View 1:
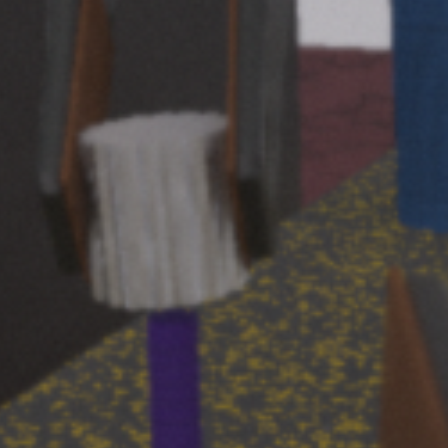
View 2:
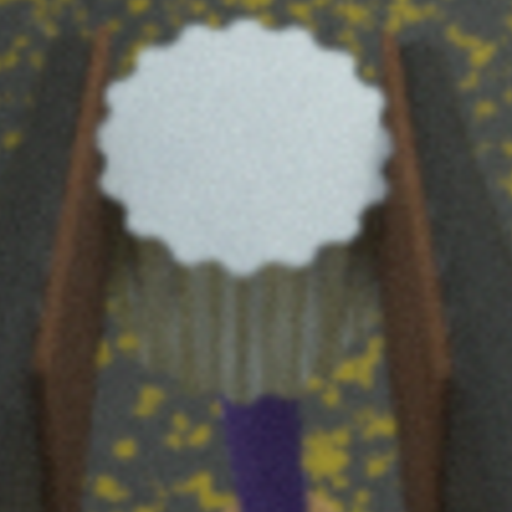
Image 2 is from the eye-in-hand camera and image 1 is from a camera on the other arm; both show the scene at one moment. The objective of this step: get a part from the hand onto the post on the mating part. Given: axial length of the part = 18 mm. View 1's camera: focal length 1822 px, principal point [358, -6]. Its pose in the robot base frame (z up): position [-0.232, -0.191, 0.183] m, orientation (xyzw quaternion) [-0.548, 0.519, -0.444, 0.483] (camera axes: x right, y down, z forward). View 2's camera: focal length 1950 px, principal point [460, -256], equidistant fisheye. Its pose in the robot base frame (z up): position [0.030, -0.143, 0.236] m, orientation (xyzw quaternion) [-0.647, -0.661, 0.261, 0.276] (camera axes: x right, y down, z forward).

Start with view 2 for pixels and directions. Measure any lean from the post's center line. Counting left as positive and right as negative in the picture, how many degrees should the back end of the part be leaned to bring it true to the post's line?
4°
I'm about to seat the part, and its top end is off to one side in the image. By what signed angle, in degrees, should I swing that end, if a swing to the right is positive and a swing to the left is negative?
-4°
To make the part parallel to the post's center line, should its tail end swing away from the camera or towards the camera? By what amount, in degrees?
1 deg away
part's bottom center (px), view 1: [171, 285]
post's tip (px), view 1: [172, 316]
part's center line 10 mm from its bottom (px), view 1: [162, 200]
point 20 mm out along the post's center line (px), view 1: [167, 145]
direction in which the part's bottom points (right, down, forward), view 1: [0.08, 0.99, 0.12]
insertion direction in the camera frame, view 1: [0.02, 0.99, 0.14]
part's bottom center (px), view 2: [243, 285]
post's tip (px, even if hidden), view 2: [245, 310]
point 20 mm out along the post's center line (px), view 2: [225, 154]
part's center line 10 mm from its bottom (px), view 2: [243, 211]
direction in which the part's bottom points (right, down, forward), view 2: [-0.10, 0.69, 0.72]
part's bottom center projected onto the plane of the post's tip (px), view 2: [246, 310]
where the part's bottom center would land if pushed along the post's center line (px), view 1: [172, 316]
